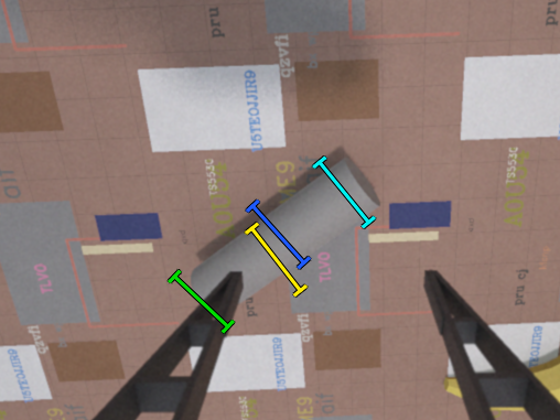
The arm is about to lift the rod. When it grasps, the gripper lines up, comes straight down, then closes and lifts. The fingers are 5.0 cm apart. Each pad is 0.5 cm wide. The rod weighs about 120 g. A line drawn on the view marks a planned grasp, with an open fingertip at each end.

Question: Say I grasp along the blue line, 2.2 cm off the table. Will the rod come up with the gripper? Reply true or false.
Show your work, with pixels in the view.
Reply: Open fingertips: (252, 206) and (303, 262)
Way in: clear.
The fingers overlap it by 1.4 cm from their tips.
Width at the pads: 3.4 cm
Once gripped, the pads press on it about 15° from head-on.
Weight: about 120 g
Center of mass: (284, 237), 0.2 cm horizontally from the middle of where it's gripped
The pads can hold that.
Answer: true
